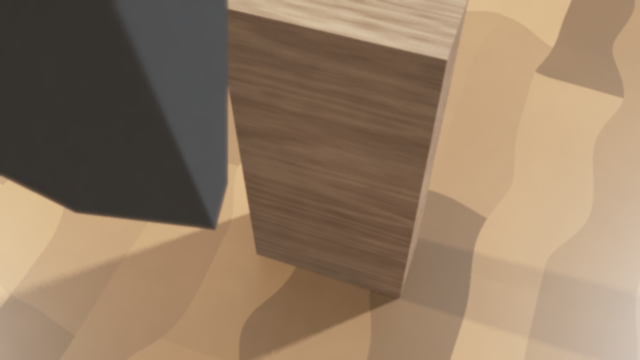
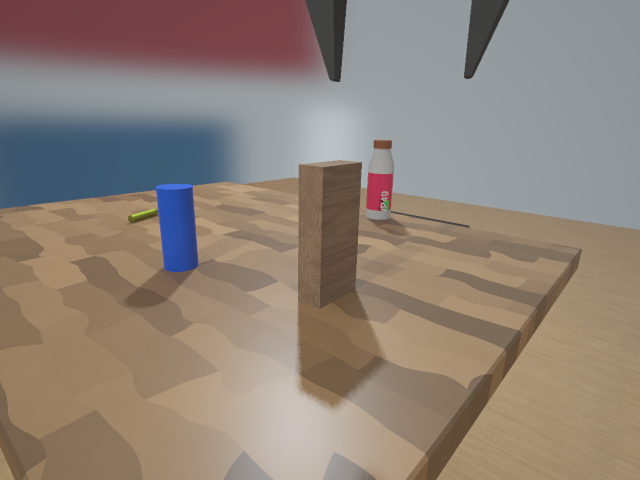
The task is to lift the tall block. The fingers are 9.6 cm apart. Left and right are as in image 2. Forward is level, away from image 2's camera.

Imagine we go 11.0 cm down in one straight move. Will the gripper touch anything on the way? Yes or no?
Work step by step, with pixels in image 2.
Path of the gripper's tip: [396, 80] to [385, 223]
Height above the table: 18.7 cm to 7.8 cm
After 6.5 cm, a finger hits the tall block at [332, 165].
Answer: Yes
